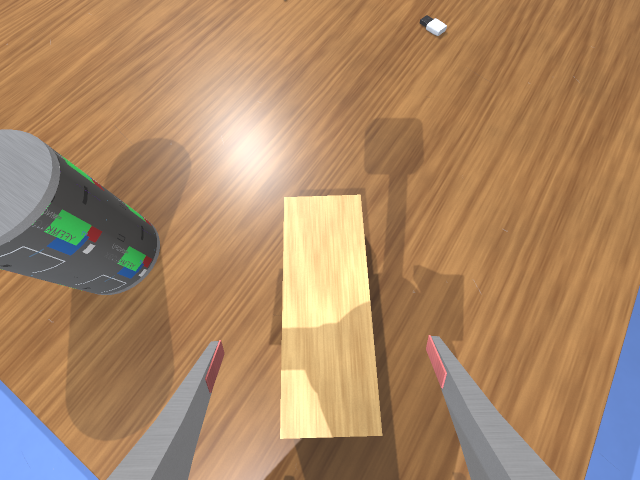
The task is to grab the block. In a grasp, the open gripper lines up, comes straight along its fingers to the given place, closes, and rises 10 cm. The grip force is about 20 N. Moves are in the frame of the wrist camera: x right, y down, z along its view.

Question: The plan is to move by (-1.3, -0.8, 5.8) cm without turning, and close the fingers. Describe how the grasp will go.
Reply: It's held firmly, and lifts cleanly.

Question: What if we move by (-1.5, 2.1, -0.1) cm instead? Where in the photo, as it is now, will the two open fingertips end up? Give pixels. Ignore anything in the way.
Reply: (192, 389) and (397, 384)

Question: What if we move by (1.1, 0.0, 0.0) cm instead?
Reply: (245, 346) and (449, 342)

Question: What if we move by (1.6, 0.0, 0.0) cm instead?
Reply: (254, 346) and (458, 342)

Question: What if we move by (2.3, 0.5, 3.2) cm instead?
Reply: (278, 336) and (446, 332)

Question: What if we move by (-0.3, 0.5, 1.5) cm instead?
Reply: (227, 346) and (412, 341)

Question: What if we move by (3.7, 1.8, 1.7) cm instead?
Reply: (299, 367) and (483, 363)

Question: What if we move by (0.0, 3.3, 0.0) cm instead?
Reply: (223, 413) and (427, 408)

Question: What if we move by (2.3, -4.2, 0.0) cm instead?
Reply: (268, 263) and (473, 257)
